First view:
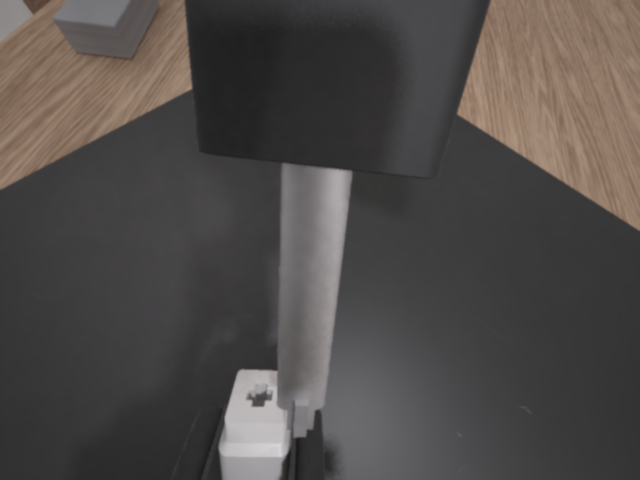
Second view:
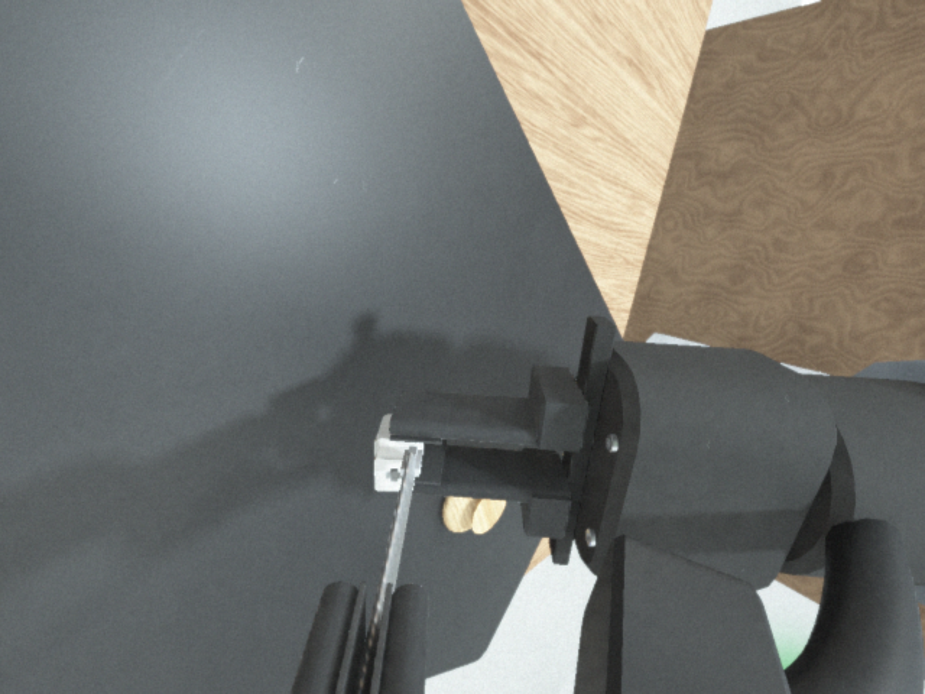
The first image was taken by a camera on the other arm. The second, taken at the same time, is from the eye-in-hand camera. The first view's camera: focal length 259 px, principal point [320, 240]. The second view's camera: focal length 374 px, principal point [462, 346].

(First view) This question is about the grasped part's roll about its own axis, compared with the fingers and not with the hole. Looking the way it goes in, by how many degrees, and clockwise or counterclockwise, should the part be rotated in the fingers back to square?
It should be rotated 5° clockwise back to square.

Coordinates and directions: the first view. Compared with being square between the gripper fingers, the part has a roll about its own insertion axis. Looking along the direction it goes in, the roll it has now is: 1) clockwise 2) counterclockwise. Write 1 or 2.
2

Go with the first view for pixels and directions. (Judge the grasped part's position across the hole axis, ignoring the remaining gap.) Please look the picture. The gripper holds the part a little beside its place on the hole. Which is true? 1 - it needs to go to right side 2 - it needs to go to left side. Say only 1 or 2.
2

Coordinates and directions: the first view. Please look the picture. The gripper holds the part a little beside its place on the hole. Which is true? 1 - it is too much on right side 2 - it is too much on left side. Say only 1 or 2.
1

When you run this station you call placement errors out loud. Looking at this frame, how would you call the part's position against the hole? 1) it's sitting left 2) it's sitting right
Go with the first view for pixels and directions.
2

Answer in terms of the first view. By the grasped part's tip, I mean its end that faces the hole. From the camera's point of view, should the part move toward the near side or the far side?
Toward the far side.

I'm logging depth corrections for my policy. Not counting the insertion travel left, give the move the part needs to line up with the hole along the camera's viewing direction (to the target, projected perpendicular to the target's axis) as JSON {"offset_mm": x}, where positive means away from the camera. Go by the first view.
{"offset_mm": 6.3}

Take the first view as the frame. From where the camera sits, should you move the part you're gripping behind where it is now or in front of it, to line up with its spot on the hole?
Behind

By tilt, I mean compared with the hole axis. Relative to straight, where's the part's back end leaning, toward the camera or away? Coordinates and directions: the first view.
It's leaning away from the camera.
